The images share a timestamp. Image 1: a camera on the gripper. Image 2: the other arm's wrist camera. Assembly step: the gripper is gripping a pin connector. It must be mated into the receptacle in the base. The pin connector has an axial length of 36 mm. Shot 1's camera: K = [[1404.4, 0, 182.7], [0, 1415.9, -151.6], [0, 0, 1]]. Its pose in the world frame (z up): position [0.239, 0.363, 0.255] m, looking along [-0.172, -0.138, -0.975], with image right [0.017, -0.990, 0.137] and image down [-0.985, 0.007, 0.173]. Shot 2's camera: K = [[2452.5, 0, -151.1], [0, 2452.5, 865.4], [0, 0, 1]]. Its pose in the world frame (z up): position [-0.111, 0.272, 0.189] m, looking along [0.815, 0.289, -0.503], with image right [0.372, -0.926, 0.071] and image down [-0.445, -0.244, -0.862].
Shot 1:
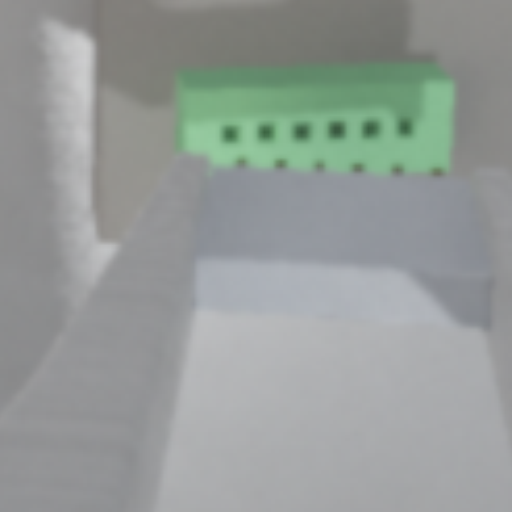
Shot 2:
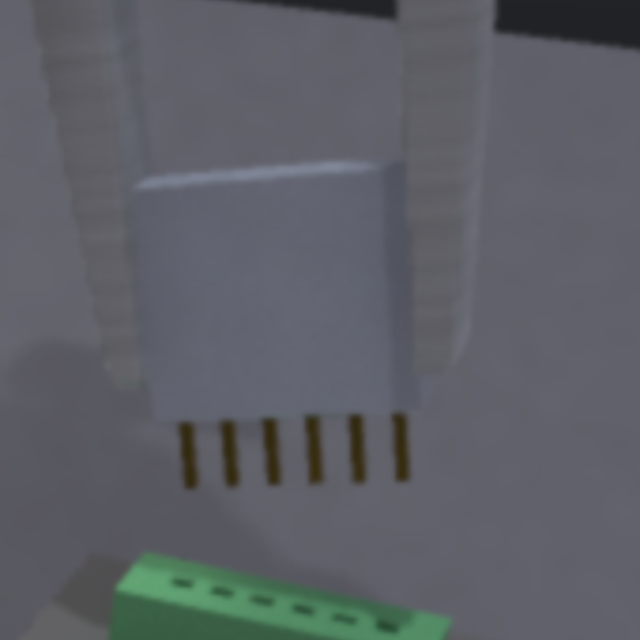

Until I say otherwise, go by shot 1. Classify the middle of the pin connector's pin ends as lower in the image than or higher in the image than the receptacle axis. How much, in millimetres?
0.8 mm higher
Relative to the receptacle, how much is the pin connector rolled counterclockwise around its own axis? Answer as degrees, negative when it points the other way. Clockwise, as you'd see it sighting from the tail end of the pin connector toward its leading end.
0
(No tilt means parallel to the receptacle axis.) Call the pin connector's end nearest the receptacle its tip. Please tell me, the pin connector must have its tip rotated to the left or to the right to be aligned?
To the left.
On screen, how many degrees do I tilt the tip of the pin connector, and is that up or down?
2°, up
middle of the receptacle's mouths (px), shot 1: [319, 131]
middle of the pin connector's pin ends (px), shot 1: [338, 168]
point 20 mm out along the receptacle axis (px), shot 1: [356, 189]
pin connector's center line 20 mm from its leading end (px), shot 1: [339, 230]
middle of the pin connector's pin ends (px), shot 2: [296, 483]
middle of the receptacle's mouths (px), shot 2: [283, 603]
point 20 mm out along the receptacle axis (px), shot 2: [310, 448]
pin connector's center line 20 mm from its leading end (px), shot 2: [284, 315]
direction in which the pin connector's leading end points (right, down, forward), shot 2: [0.14, 0.91, 0.39]
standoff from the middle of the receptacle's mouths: 15.1 mm
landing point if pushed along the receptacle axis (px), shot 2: [275, 599]
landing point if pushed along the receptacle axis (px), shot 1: [312, 126]
